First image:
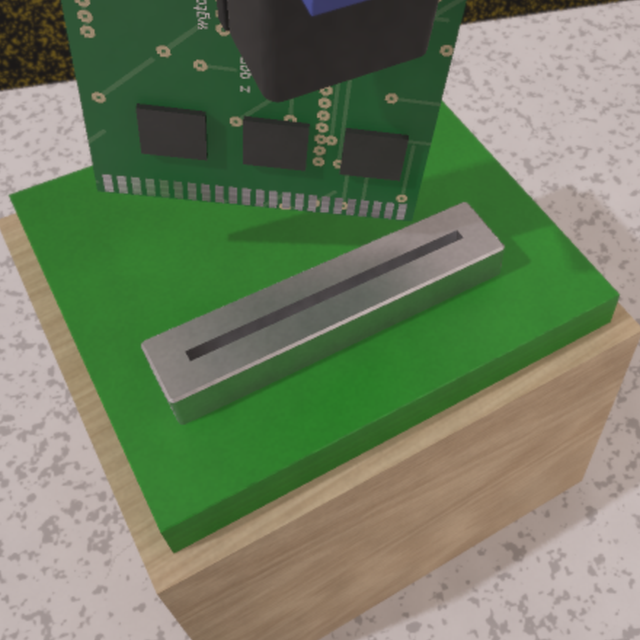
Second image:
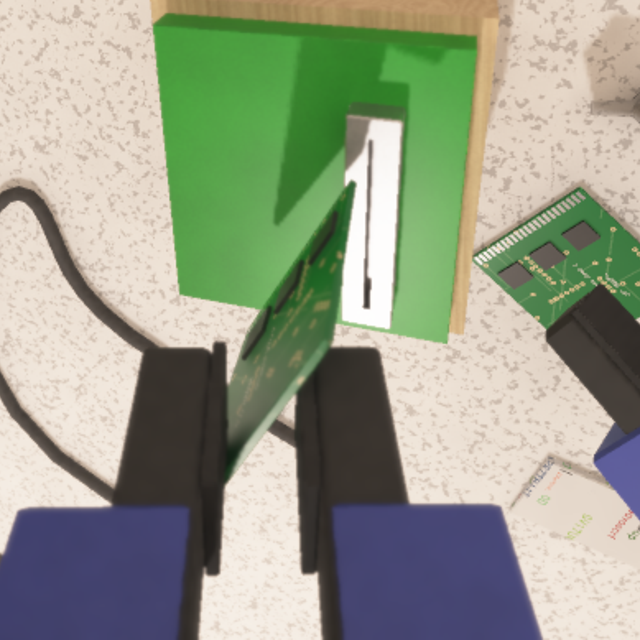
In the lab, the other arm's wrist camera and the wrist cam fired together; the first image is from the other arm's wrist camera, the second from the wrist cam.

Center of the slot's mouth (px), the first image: [332, 291]
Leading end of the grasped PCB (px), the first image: [260, 204]
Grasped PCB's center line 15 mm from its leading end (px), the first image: [262, 132]
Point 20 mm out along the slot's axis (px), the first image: [322, 203]
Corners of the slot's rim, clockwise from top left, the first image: [185, 351], [457, 229], [463, 237], [190, 361]
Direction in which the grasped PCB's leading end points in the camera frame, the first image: [-0.20, 0.57, 0.79]
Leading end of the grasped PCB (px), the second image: [300, 258]
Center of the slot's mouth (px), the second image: [369, 229]
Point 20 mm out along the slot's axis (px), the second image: [356, 289]
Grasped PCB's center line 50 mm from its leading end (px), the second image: [253, 432]
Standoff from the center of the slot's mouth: 8.7 mm
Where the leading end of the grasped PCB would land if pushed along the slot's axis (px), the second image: [308, 234]
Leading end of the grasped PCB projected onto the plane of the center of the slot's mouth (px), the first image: [268, 240]

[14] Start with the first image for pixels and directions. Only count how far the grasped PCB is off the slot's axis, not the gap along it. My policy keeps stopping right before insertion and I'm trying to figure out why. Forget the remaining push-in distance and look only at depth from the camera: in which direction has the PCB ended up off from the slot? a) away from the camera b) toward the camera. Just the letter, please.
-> a

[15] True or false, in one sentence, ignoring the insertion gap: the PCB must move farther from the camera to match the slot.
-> False, it must not move farther from the camera.

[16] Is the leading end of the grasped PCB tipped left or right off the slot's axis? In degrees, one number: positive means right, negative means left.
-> -9

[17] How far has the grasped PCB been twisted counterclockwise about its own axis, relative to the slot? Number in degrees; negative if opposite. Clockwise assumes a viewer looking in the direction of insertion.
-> -29

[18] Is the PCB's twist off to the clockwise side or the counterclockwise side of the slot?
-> clockwise

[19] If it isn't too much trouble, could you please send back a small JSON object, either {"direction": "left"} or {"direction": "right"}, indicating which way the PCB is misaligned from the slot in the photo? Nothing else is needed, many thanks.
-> {"direction": "left"}

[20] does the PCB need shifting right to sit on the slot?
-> yes

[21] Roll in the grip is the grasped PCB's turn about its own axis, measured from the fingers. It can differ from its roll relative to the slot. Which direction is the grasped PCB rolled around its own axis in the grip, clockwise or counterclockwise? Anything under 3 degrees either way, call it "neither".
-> Clockwise
